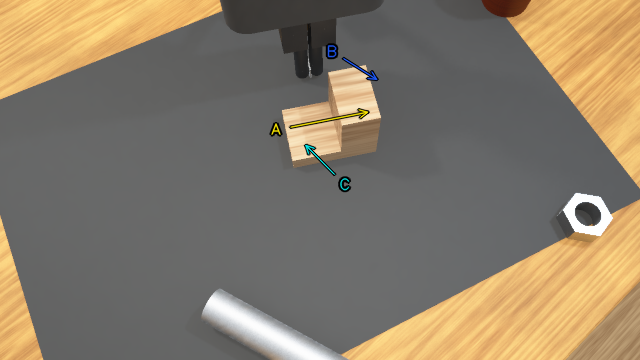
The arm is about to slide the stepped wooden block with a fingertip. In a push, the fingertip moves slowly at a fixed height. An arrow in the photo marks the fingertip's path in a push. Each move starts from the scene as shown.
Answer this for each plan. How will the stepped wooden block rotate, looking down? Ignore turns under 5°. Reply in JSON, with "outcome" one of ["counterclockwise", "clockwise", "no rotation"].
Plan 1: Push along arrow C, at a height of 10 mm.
{"outcome": "clockwise"}
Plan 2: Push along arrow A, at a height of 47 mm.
{"outcome": "counterclockwise"}
